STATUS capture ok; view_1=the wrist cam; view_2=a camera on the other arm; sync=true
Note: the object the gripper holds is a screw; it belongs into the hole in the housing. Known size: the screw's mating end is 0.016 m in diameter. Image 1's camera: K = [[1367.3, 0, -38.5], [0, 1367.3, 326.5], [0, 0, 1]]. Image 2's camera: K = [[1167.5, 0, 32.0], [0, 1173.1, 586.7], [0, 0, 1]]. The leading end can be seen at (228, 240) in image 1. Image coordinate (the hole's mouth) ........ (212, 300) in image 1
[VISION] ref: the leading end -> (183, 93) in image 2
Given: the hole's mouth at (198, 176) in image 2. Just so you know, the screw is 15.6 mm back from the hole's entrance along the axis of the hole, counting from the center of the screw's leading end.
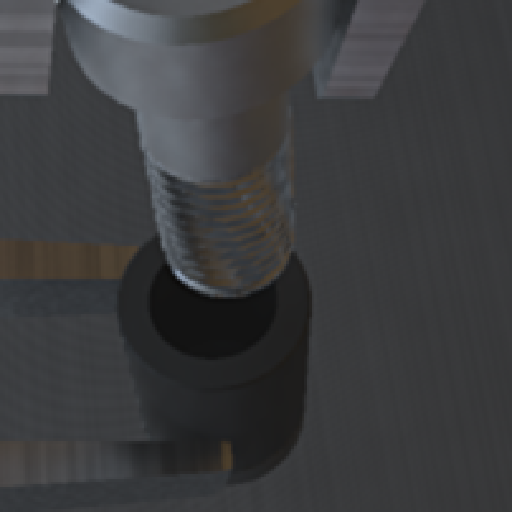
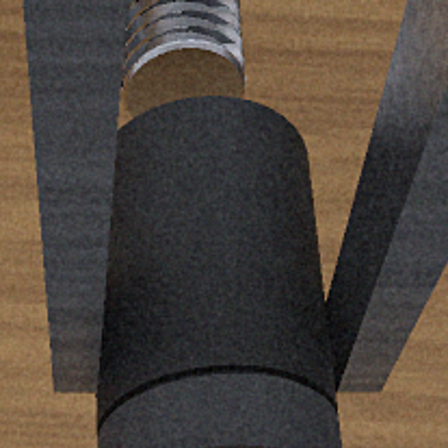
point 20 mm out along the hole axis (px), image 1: (205, 231)
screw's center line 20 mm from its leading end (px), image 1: (218, 158)
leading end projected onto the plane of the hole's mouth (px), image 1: (231, 294)
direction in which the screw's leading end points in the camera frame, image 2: [0.00, 0.93, -0.37]
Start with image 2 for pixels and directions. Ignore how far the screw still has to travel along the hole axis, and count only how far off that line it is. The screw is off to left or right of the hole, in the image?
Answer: Left
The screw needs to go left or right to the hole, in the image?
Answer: Right
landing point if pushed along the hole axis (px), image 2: (190, 191)
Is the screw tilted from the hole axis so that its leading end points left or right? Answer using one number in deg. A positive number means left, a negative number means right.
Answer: 0
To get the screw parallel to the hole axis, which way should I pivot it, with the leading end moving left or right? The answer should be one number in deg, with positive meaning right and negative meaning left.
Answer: 0
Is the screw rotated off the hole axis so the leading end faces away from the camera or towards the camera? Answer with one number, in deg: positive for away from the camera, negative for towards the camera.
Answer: 1
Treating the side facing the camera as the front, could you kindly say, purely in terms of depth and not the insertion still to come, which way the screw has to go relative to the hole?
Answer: Toward the front
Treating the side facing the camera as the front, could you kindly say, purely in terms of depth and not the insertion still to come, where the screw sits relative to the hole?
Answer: Behind it
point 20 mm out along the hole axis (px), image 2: (189, 50)
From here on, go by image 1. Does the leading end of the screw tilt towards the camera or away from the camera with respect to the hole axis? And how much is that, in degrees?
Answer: 0°
